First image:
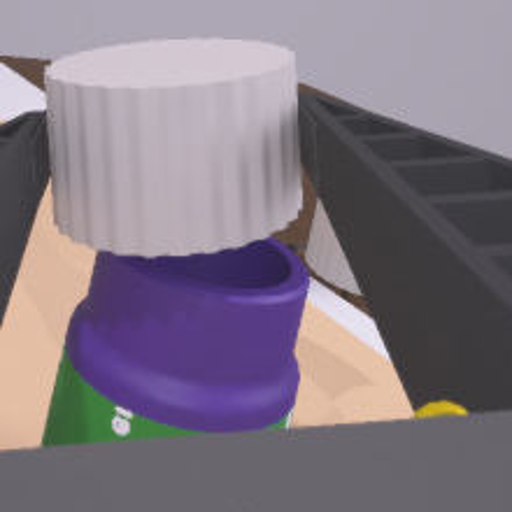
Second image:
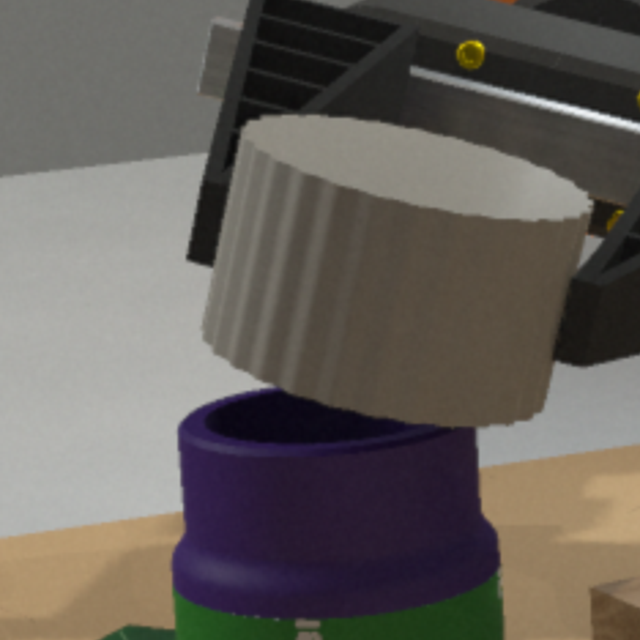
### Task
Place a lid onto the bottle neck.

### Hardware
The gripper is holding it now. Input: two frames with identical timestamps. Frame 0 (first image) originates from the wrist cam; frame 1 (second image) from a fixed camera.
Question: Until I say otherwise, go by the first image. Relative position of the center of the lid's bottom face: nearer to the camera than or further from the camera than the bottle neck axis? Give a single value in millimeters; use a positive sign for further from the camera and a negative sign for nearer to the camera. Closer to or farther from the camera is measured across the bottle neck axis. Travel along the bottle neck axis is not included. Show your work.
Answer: The first image: lower end at (178, 205), bottle neck at (206, 247)
The second image: lower end at (373, 365), bottle neck at (325, 413)
Let g be the gap along the axis, d the offset away from the first image's camera, and s the offset to the right in the first image
s ≈ -7.7 mm
In the first image it looks 6.5 mm out along the axis: 0.94 g + 0.35 d + 0.01 s = 6.5
In the second image it looks 6.5 mm out along the axis: 0.97 g - 0.22 d + 0.09 s = 6.5
Solving: g = 7.3 mm, d = -0.7 mm
Answer: -0.7
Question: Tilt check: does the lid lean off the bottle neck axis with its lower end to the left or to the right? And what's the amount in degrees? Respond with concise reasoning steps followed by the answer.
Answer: Lower end at (178, 205)
30 mm back along its center line: (170, 62)
If it were straight, that would be at (210, 65)
The difference has a component of 39.1 px to the left
At about 4.8 px/mm, that's 39.1 / 4.8 = 8.1 mm
Its rear end leans asin(8.1 / 30) = 16° that way, so its lower end points to the right
Answer: 16° right
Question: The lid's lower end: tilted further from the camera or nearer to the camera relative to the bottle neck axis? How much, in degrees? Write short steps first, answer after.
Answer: If it were straight, the lid would be seen about 72° from end-on
It's seen about 70° from end-on
Its rear end leans 72 - 70 = 2° nearer to the camera, so its lower end points further from the camera
Answer: 2° further
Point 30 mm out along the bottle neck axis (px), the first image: (238, 107)
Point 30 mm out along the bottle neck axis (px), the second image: (312, 213)
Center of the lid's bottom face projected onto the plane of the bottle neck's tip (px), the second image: (376, 413)
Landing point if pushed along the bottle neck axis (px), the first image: (170, 238)
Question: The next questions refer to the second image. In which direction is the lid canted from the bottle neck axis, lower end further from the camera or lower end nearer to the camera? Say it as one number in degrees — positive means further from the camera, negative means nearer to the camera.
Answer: +3
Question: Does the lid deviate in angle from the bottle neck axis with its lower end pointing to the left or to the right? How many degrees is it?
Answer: 16° left
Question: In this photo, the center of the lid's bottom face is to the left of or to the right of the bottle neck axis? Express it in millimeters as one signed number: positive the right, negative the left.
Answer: +7.4
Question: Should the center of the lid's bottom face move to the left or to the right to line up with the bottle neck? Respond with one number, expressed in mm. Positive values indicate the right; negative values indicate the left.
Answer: -7.4
